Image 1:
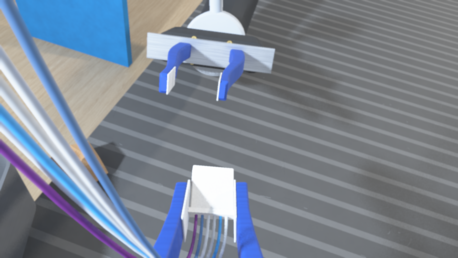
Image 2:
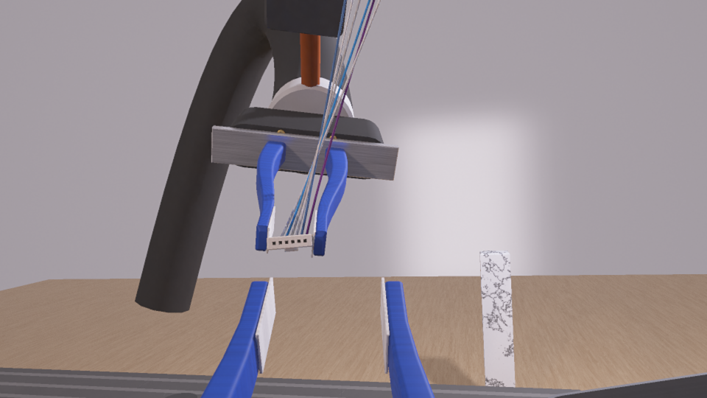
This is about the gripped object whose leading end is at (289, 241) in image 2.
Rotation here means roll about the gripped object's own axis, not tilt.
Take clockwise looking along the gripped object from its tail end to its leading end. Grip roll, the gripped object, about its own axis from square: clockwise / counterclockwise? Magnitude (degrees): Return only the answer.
clockwise, 10°
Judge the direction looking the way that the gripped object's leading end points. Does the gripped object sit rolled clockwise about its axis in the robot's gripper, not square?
yes
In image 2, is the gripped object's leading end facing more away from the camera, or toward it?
toward
